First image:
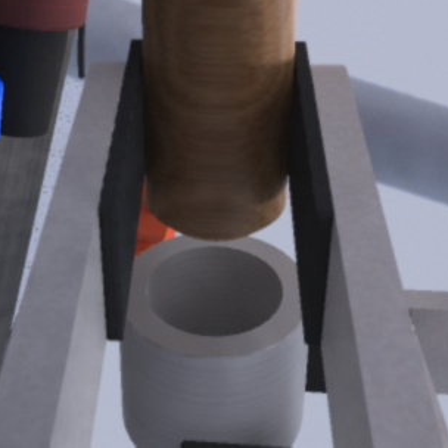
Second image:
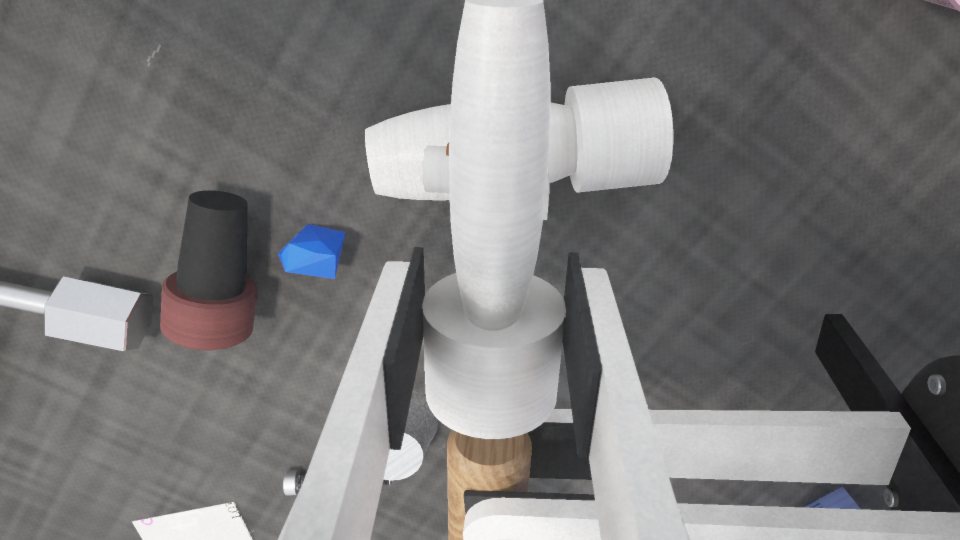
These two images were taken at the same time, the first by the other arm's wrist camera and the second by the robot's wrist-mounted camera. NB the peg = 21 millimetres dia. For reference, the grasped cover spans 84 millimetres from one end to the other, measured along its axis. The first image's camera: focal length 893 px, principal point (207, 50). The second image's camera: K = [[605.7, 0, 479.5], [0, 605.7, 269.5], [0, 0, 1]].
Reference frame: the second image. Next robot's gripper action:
It's lined up and straight, so slide it straight on.

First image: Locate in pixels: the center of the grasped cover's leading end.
(214, 288)

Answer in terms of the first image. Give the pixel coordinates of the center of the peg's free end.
(215, 206)

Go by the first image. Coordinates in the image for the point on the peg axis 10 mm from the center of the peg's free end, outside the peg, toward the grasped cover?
(214, 261)

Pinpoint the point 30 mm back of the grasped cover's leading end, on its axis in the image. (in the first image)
(212, 428)

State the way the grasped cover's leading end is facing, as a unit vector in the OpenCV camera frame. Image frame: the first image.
[0.01, -0.91, -0.41]

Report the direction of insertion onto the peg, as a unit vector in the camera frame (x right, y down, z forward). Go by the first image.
[0.01, -0.91, -0.41]

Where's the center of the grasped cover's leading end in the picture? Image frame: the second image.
(491, 391)

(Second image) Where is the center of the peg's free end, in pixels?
(489, 438)

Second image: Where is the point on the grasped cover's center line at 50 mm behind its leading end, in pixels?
(497, 191)

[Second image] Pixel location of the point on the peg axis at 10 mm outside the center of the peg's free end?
(490, 408)

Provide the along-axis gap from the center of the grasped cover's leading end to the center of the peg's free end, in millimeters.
15.2 mm

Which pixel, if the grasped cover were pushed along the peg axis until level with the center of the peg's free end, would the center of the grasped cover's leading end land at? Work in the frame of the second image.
(489, 438)

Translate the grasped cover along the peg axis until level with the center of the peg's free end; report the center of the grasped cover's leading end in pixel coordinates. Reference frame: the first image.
(215, 206)

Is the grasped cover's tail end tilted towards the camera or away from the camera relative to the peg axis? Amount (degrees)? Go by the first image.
0°

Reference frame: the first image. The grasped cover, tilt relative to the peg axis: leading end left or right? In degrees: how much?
0°
